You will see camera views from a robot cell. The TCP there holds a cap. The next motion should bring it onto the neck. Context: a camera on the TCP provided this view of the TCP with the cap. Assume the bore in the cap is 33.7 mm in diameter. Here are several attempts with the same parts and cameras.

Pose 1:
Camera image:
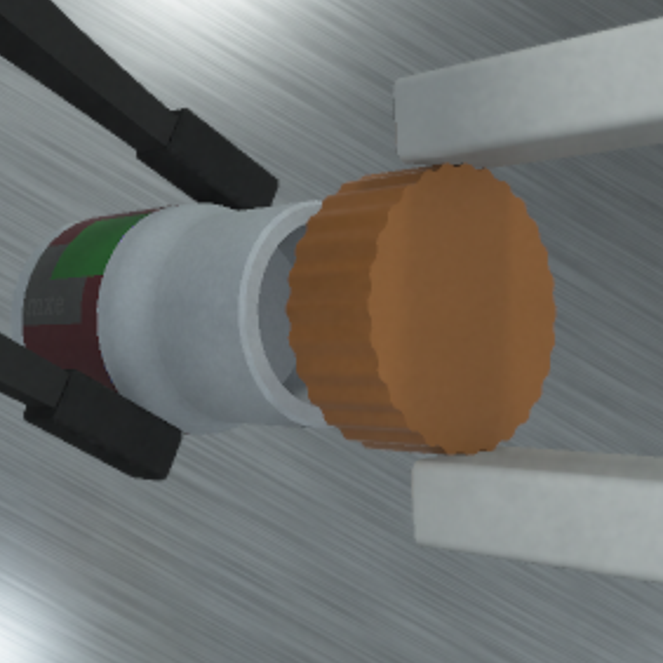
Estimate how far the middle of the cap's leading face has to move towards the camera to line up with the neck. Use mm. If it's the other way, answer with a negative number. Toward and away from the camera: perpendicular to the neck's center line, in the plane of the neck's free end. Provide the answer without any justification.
0

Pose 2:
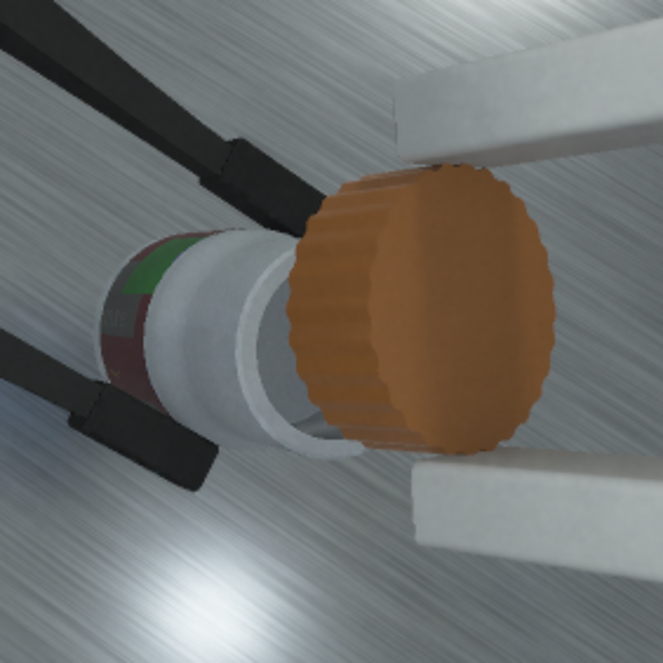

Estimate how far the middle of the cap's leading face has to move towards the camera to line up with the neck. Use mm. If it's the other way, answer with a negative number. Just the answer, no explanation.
-1
